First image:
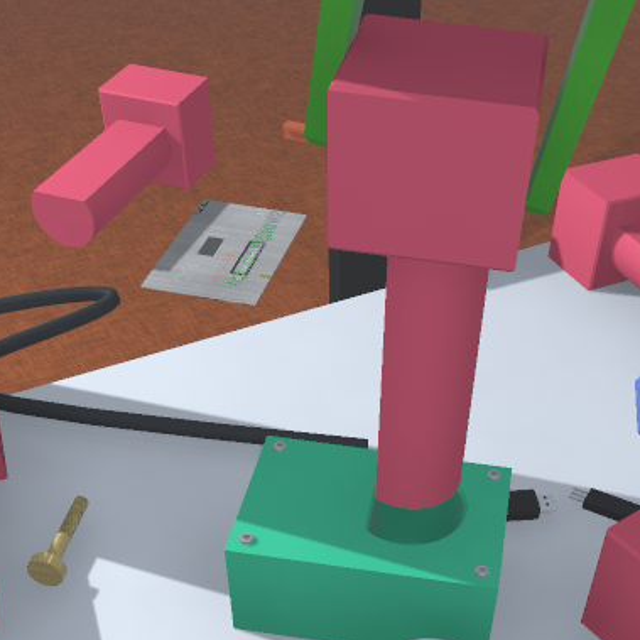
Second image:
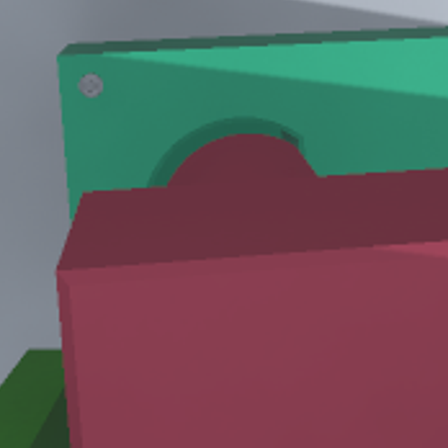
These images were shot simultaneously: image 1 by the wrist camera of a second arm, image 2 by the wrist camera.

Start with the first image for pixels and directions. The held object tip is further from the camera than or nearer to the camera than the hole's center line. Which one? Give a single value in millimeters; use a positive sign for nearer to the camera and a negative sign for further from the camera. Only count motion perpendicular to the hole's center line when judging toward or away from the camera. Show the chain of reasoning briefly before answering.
The first image: leading end at [410, 474], hole at [409, 503]
The second image: leading end at [248, 220], hole at [243, 216]
Let g be the gap along the axis, d the offset away from the first image's camera, and s the offset to the right in the first image
s ≈ -0.3 mm
In the first image it looks 8.7 mm out along the axis: 0.74 g + 0.67 d = 8.7
In the second image it looks 1.0 mm out along the axis: 0.21 g + 0.96 d - 0.19 s = 1.0
Solving: g = 13.6 mm, d = -2.0 mm
So: 2.0
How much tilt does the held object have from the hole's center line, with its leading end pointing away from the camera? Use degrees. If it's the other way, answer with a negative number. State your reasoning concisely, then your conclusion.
Leading end at [410, 474]
50 mm back along its center line: [422, 330]
If it were straight, that would be at [421, 330]
The difference has a component of 0.0 px further from the camera
At about 2.12 px/mm, that's 0.0 / 2.12 = 0.0 mm
Its back end leans asin(0.0 / 50) = 0° that way
So: 0
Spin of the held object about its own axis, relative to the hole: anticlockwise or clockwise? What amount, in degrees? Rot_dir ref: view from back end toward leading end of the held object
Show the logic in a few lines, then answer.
Across its leading end, its midline runs from [371, 468] to [449, 479]
Matched to the hole, that would run from [371, 468] to [449, 479]
So it's rolled about 0°
So: 0°
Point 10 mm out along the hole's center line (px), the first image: [410, 479]
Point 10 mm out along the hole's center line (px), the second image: [247, 227]
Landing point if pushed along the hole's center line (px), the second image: [243, 206]
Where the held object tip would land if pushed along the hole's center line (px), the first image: [407, 507]
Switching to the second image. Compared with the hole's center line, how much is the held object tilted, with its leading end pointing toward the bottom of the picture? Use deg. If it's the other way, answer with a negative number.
0
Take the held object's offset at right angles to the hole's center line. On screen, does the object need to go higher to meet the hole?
No
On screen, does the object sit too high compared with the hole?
Yes
